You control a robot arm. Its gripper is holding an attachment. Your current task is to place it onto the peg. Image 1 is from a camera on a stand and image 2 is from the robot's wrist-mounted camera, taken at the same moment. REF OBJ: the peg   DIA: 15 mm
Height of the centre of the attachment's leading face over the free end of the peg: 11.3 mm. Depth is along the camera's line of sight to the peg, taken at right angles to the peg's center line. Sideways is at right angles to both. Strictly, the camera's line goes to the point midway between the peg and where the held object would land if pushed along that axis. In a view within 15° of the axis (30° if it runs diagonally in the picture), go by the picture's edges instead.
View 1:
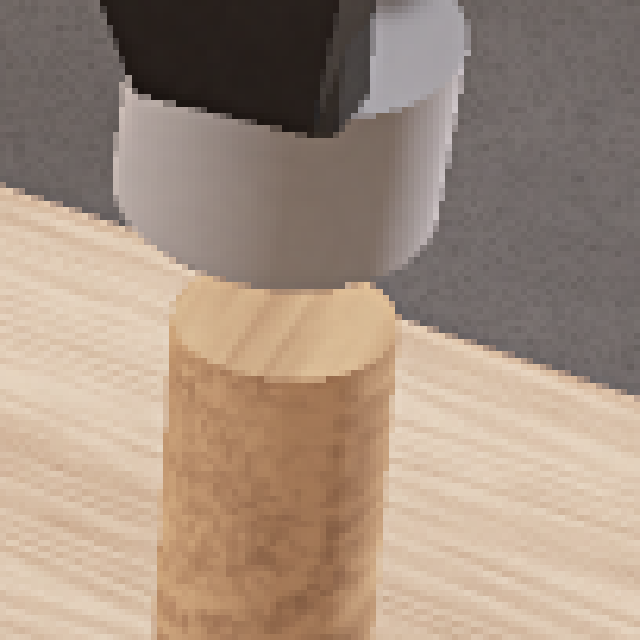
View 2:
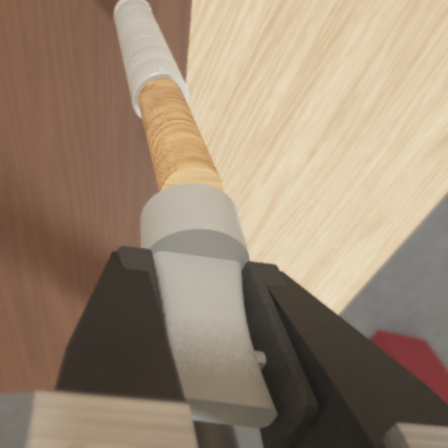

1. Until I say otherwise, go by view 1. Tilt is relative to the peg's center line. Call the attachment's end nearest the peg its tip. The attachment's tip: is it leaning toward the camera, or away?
away
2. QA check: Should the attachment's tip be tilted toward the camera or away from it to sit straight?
The tip should be tilted 5° toward the camera.
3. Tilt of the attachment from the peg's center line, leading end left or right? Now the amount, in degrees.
4° left
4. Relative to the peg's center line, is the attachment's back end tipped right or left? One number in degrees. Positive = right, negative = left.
4
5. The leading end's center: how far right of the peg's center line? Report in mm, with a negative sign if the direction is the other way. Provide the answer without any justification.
-1.2
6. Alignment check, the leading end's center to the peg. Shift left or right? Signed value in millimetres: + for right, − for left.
1.2
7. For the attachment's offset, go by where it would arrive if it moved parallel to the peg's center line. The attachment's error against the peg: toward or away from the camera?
Toward
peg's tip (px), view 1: [285, 319]
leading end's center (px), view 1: [274, 195]
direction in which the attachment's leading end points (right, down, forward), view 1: [-0.02, 0.78, 0.62]
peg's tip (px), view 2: [191, 192]
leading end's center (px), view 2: [188, 219]
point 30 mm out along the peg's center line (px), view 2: [222, 283]
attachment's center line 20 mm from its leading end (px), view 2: [198, 291]
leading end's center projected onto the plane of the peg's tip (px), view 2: [179, 190]
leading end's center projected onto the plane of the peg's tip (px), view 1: [264, 341]
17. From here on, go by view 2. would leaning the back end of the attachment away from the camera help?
no
